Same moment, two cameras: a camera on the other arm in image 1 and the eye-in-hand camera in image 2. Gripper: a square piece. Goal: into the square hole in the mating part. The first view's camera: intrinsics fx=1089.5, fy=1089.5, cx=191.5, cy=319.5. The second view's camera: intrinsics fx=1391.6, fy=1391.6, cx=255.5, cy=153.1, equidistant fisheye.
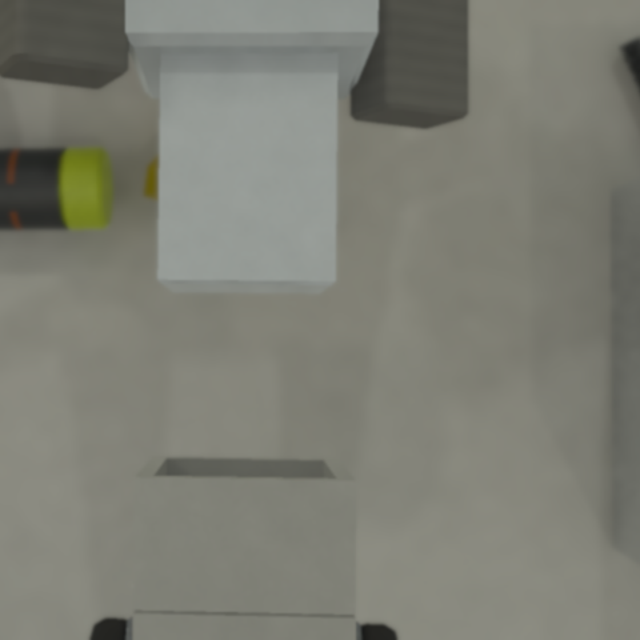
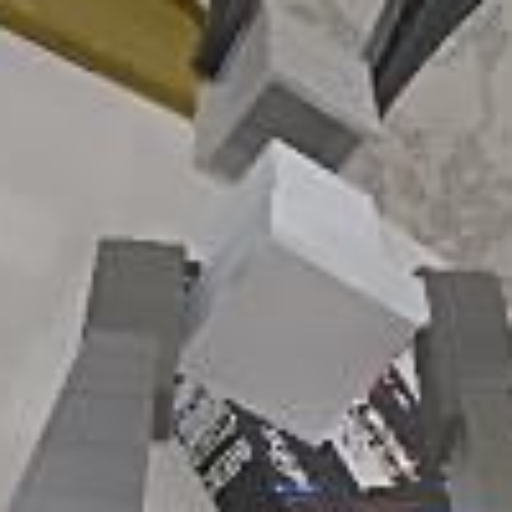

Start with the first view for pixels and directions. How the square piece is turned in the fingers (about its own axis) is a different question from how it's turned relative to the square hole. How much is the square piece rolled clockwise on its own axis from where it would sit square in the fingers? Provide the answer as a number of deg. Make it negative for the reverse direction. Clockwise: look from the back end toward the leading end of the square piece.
28.3
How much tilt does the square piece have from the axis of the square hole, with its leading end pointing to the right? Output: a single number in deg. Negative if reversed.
-0.2
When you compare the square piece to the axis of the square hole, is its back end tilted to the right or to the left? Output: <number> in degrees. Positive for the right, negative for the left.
0.2
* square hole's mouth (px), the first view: (244, 467)
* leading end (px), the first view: (246, 289)
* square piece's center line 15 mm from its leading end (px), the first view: (247, 143)
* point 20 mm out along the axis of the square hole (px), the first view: (246, 271)
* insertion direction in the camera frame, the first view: [-0.01, 1.00, -0.03]
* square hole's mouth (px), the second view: (285, 150)
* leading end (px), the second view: (288, 211)
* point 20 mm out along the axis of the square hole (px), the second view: (289, 218)
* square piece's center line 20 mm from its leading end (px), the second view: (292, 290)
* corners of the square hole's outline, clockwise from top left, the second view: (272, 78), (365, 138), (299, 219), (206, 163)
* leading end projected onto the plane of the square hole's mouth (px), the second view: (285, 151)
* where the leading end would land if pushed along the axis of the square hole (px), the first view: (244, 467)
